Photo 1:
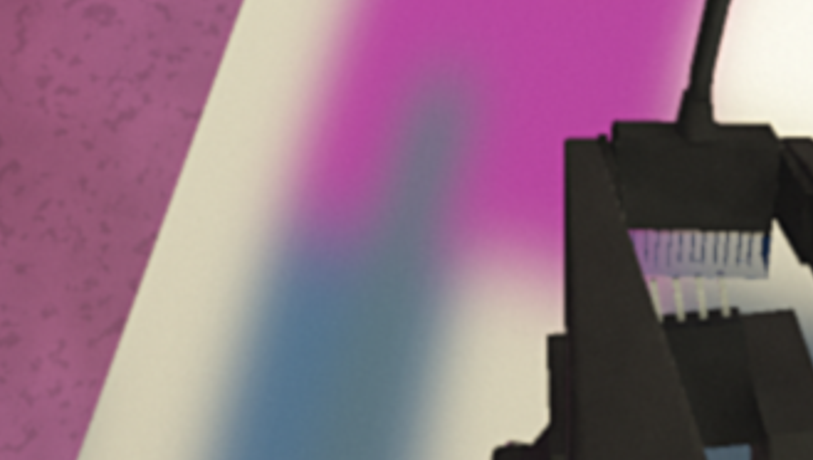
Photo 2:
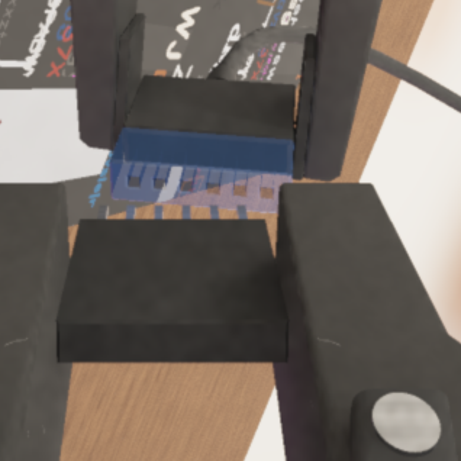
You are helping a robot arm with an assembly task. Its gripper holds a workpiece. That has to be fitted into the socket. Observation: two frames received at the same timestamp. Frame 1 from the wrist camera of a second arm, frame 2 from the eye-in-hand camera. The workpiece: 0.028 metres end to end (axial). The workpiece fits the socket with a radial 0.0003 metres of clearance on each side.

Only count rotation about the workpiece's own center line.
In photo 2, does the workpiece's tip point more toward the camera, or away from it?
Away
